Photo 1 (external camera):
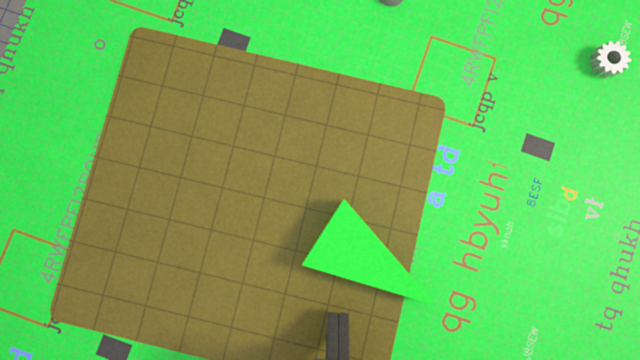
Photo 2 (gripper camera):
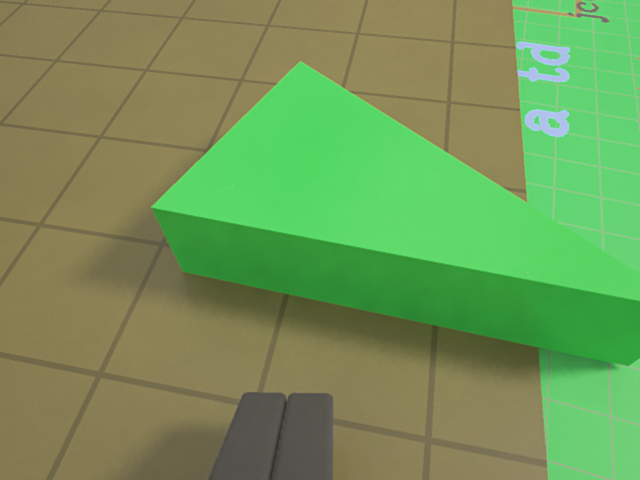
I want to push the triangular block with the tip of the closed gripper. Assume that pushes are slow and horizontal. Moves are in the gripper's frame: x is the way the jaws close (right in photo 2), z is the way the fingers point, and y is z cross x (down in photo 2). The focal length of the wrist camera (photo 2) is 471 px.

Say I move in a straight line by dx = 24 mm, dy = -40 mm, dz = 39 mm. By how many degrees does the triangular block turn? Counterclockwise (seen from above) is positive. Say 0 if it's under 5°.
16

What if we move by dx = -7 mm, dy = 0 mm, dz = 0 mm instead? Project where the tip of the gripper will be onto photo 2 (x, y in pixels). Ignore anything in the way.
[257, 439]

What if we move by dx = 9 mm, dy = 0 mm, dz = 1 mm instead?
[329, 437]
